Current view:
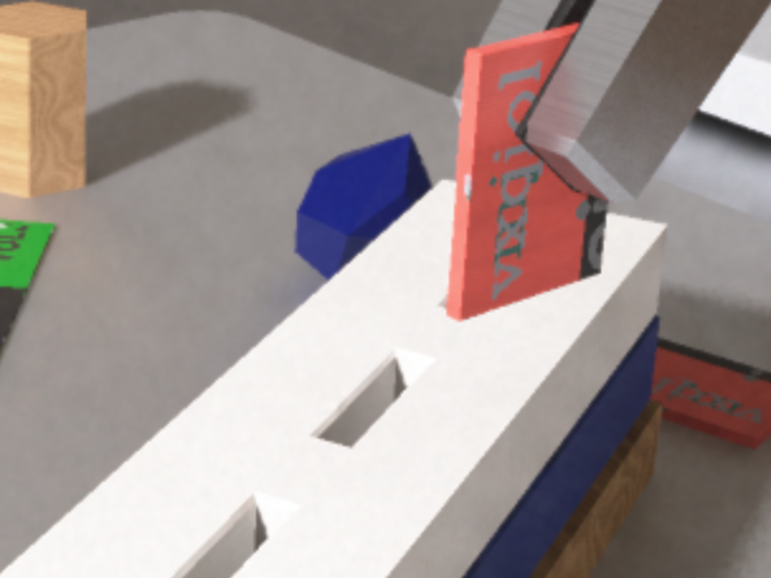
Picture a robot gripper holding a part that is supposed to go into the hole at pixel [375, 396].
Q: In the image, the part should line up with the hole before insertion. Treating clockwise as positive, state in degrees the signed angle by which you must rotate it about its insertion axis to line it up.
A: -23°
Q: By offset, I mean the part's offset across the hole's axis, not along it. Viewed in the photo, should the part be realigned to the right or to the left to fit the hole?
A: Left
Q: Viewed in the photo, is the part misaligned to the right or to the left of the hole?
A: Right
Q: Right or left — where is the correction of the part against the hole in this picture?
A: Left
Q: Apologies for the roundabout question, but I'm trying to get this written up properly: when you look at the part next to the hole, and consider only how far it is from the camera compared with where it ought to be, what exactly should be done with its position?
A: Move it farther from the camera
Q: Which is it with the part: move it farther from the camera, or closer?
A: Move it farther from the camera, 6.6 mm.
